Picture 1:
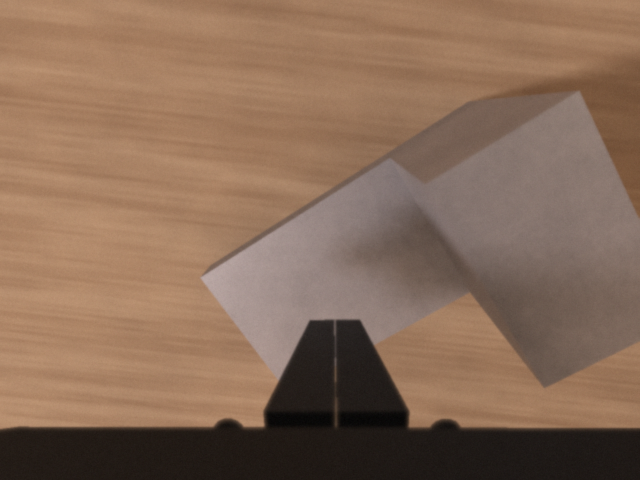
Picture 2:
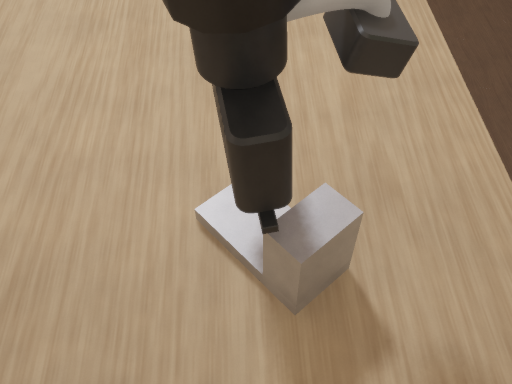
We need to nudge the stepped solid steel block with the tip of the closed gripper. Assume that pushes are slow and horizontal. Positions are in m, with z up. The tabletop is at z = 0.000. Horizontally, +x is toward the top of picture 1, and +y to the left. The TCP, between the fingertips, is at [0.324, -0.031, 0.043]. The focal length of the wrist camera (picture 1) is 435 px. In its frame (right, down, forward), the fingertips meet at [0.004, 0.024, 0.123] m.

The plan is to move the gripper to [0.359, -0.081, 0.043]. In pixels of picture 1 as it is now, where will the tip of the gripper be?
[532, 203]

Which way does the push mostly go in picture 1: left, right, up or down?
right

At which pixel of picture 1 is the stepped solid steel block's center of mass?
[438, 239]

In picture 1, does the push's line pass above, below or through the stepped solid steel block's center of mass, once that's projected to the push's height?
Through it

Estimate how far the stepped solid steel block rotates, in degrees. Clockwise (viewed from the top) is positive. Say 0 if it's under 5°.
0

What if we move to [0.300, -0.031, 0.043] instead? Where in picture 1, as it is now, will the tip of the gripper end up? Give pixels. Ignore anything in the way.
[335, 398]

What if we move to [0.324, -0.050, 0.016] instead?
[392, 289]

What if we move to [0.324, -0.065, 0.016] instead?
[436, 290]

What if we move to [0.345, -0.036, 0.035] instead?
[352, 247]

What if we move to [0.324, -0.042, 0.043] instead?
[376, 326]

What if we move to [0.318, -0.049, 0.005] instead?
[382, 292]
